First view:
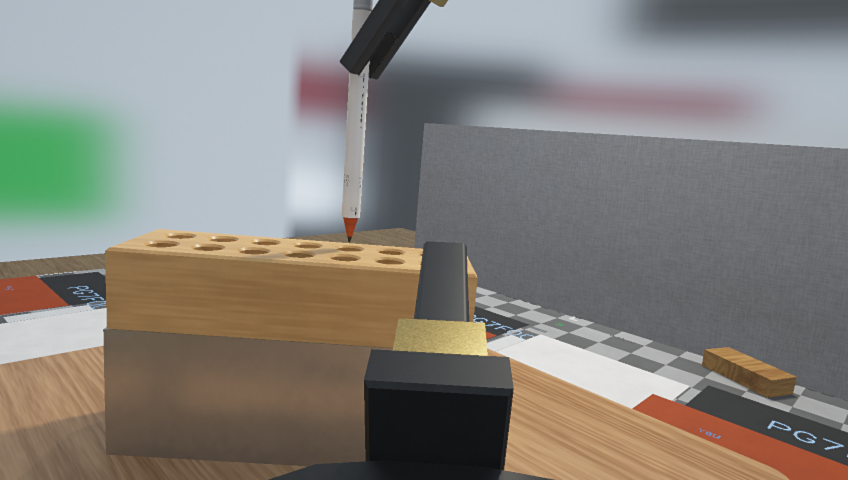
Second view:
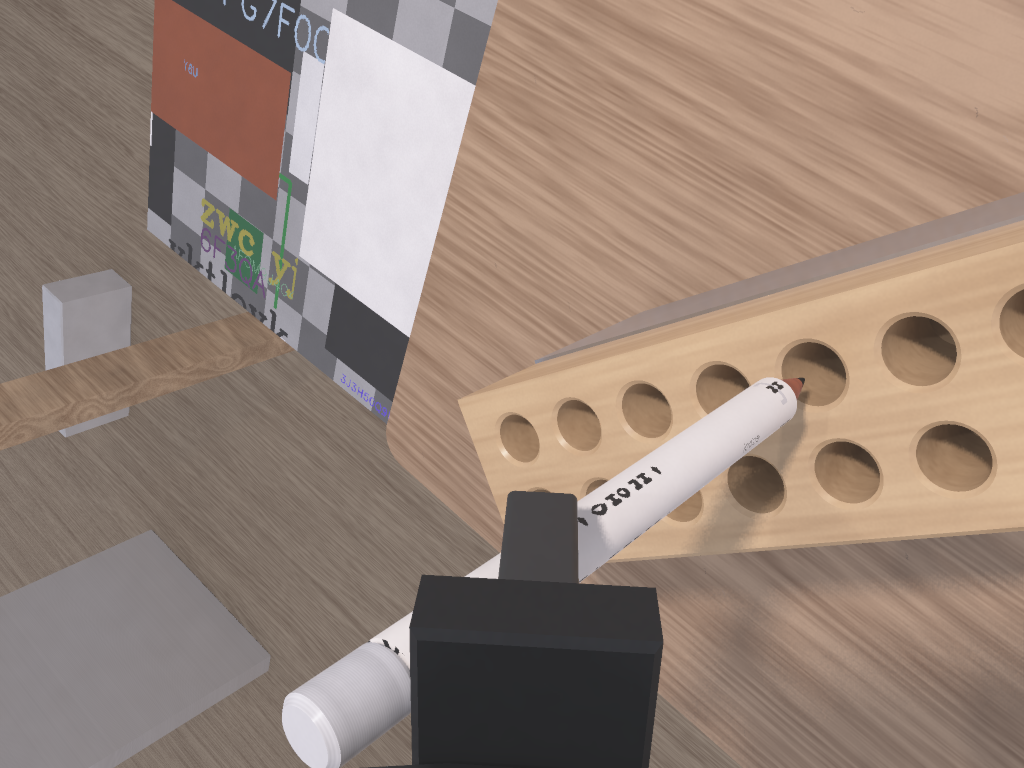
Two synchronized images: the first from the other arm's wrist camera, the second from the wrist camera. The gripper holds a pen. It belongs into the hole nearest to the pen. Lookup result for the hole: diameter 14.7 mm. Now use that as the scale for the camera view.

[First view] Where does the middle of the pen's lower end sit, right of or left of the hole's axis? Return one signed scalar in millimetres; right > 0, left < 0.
-0.2
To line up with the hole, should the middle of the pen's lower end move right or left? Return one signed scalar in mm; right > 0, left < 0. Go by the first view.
0.2
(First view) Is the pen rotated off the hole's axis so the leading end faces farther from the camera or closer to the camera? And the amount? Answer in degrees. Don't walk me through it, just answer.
0°
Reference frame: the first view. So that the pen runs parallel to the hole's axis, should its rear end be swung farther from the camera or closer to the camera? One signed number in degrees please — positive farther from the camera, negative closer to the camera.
0
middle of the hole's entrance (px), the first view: (349, 248)
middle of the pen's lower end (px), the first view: (349, 242)
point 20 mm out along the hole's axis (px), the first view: (351, 213)
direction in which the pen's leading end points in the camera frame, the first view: [-0.08, 0.98, 0.18]
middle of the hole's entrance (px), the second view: (810, 375)
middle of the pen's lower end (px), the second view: (802, 379)
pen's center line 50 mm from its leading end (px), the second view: (685, 463)
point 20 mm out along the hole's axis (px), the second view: (770, 404)
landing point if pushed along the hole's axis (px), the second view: (809, 375)
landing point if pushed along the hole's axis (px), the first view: (348, 248)
